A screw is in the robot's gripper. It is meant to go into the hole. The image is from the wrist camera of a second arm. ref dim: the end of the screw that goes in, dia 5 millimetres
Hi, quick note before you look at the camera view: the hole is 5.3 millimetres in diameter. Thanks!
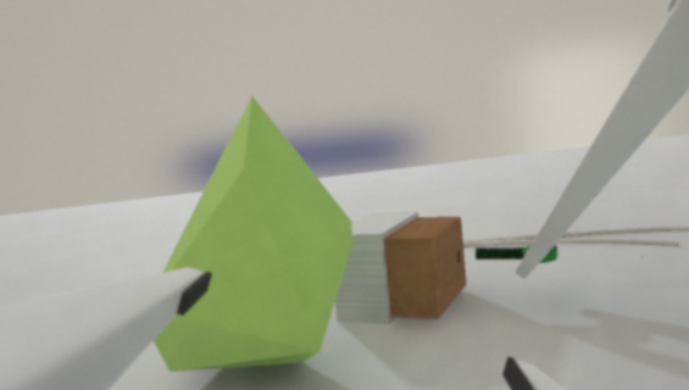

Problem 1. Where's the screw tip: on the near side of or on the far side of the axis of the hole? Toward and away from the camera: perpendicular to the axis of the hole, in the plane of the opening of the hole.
near side

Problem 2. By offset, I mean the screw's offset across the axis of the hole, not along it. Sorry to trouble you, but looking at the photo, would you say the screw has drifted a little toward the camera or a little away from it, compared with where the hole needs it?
toward

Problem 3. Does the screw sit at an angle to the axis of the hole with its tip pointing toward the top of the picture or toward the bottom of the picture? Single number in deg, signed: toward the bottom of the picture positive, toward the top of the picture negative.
1

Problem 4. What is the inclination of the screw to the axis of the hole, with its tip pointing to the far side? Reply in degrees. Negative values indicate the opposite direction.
-2

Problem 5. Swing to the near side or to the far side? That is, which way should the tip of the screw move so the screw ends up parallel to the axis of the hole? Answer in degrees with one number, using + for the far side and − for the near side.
2
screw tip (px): (476, 253)
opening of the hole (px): (458, 256)
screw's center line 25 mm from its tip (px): (546, 253)
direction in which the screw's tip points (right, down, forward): [-0.92, 0.06, 0.39]
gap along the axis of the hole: 7.6 mm
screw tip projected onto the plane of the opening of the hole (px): (456, 253)
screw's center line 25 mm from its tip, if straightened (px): (546, 254)
